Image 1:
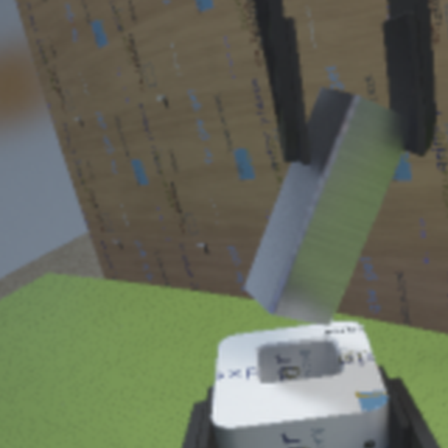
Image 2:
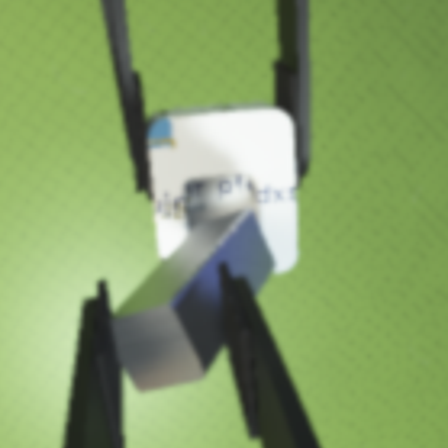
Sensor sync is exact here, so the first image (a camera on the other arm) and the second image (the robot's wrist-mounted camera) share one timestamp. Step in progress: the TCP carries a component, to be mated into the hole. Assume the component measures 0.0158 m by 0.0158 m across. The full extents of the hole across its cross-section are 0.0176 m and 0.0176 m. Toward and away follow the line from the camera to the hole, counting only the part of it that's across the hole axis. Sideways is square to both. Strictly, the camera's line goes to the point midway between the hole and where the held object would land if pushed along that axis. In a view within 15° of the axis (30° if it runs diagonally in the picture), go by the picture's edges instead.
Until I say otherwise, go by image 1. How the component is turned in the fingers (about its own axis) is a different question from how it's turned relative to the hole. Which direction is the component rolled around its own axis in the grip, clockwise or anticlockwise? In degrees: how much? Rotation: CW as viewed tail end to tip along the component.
Anticlockwise, 20°

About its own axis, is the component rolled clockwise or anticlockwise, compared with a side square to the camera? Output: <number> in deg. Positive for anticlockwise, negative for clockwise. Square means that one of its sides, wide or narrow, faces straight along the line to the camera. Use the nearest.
31

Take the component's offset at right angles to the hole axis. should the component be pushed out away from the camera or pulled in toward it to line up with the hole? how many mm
pulled in toward the camera, 5.4 mm

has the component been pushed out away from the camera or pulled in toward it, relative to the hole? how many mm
pushed out away from the camera, 5.4 mm

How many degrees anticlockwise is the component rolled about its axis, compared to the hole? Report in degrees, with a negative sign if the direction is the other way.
21

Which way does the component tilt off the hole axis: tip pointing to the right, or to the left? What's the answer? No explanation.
Left

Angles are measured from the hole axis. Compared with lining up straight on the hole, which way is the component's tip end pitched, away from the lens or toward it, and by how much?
Toward the lens, 6°

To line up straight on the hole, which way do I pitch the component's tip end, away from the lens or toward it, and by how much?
Away from the lens, 6°
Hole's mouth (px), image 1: (297, 358)
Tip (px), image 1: (286, 305)
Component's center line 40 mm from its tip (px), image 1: (355, 134)
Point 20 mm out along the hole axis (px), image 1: (287, 272)
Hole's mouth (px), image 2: (223, 212)
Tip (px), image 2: (235, 246)
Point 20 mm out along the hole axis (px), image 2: (236, 237)
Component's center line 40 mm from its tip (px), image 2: (167, 331)
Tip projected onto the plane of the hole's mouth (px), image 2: (228, 233)
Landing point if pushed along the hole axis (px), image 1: (292, 348)
